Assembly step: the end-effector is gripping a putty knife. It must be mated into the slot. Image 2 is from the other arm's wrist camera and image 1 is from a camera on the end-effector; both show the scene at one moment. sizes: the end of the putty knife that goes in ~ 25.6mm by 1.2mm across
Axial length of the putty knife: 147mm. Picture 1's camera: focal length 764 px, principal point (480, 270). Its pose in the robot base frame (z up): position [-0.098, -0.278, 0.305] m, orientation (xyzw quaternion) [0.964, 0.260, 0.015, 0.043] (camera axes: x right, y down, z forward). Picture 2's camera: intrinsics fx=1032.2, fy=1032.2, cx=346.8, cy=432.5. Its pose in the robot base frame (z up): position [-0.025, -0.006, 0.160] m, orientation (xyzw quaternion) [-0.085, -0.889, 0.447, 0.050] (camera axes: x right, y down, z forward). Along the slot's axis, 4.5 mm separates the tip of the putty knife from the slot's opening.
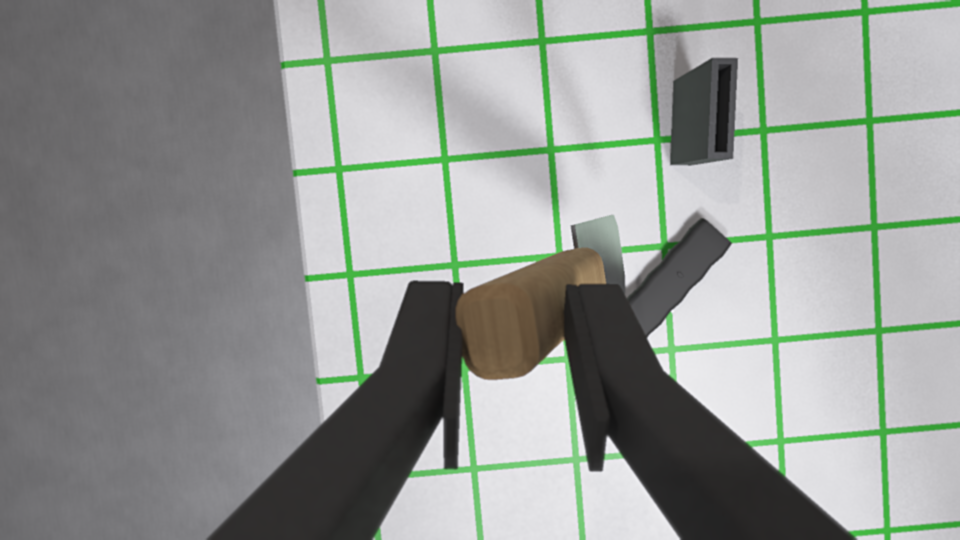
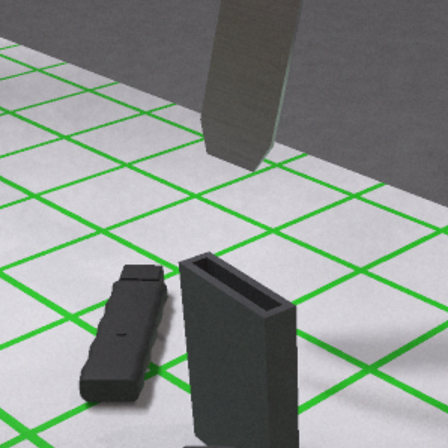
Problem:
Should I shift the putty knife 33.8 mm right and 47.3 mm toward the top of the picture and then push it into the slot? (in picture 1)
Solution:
Not yet. Swing the putty knife's tail end 18 degrees right, pivoting on its leading end. Twist it 10 degrees clockwise, as seen from its tail end. Then make that move, and push it straight in.
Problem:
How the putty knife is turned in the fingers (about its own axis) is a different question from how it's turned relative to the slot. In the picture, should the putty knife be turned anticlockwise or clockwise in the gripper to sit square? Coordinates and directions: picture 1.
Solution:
clockwise
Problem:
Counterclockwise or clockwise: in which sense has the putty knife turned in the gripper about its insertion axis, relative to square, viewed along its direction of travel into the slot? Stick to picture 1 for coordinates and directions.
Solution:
Counterclockwise
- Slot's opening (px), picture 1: (722, 108)
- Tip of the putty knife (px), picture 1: (621, 252)
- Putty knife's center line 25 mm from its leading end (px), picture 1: (610, 259)
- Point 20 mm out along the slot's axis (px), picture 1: (744, 100)
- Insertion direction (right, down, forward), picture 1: [-0.01, -0.09, 1.00]
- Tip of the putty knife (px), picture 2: (230, 162)
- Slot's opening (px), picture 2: (235, 283)
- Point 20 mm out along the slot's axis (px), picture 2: (230, 198)
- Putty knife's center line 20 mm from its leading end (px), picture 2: (245, 85)
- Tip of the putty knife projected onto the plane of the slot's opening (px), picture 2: (231, 179)
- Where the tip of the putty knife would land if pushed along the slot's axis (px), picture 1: (618, 251)
